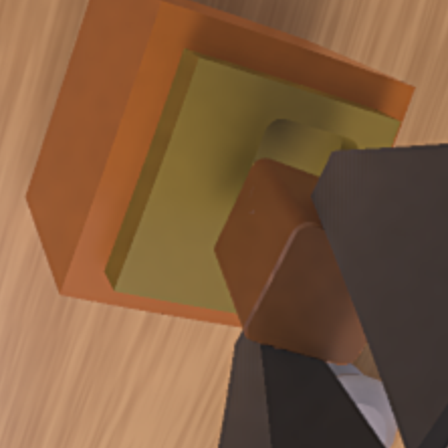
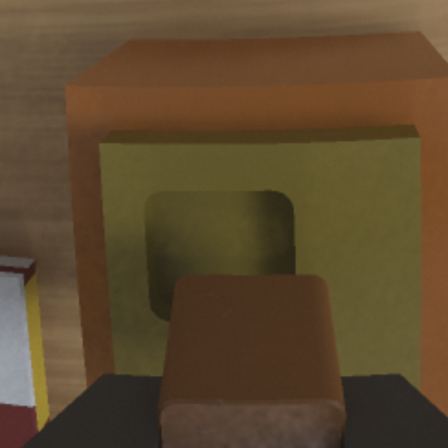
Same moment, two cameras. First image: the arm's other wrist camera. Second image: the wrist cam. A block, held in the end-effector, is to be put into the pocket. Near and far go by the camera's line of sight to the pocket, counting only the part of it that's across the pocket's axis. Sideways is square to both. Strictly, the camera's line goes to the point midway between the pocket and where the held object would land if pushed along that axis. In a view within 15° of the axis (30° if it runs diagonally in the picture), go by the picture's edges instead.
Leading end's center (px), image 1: (283, 222)
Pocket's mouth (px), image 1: (298, 182)
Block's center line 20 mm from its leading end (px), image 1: (322, 289)
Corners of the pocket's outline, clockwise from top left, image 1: (270, 114), (363, 142), (321, 243), (229, 222)
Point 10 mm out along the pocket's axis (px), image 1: (327, 206)
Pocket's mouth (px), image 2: (220, 258)
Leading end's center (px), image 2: (251, 332)
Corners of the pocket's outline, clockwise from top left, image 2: (142, 190), (293, 189), (297, 322), (150, 321)
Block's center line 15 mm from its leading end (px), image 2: (251, 415)
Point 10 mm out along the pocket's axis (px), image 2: (211, 290)
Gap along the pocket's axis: 9.3 mm
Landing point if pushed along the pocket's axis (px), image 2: (256, 300)
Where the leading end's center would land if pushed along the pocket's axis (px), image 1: (258, 198)

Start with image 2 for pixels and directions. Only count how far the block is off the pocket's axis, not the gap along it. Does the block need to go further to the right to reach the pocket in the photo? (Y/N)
N

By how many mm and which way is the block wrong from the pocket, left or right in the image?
5.3 mm right

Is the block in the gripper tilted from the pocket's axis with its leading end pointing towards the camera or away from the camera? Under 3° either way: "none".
Towards

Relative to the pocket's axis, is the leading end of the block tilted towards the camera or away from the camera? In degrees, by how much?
Towards, 9°

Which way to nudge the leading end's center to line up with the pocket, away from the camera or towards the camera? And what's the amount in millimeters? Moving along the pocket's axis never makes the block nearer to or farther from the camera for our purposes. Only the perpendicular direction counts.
Towards, 4.7 mm

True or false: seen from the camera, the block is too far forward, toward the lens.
False

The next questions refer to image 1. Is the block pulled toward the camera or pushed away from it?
pulled

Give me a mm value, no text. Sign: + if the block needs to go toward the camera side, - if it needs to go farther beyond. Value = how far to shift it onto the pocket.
-3.7
